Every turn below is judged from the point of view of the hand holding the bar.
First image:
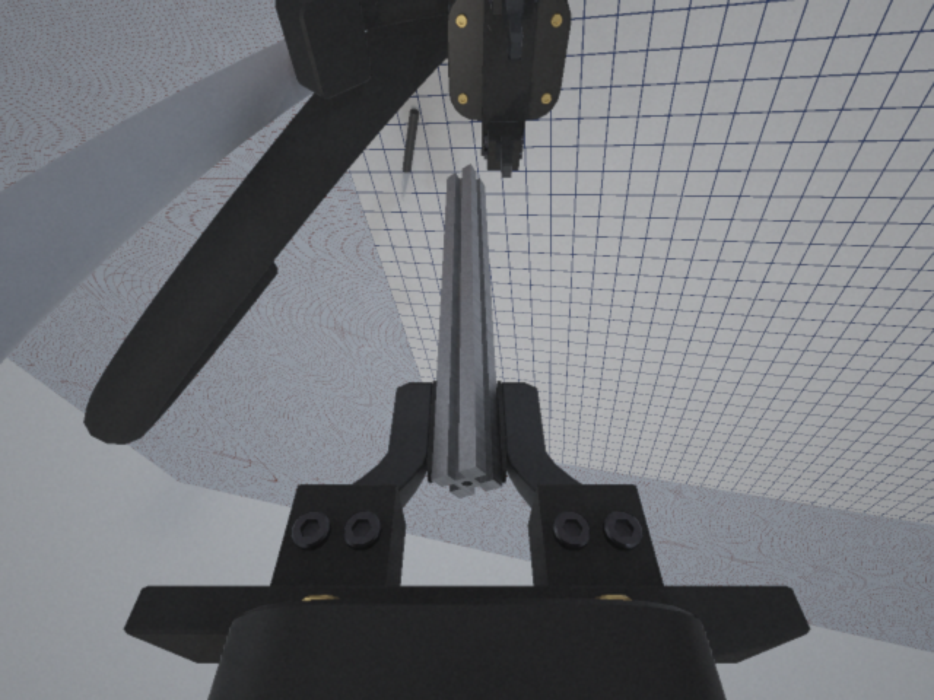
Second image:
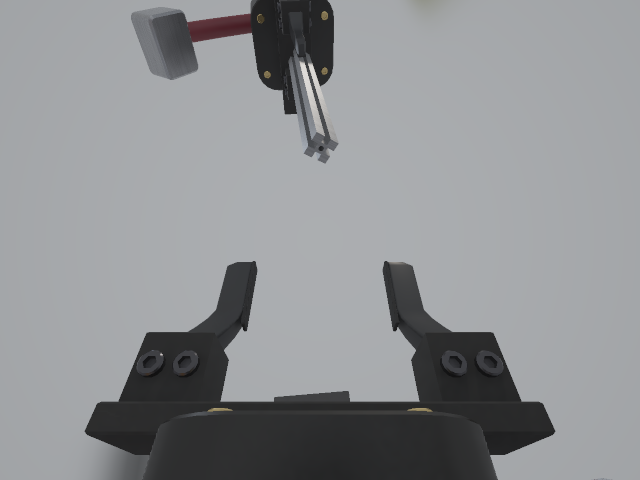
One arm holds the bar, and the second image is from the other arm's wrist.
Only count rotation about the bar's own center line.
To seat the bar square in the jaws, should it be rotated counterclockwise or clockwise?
clockwise
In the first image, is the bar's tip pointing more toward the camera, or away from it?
away
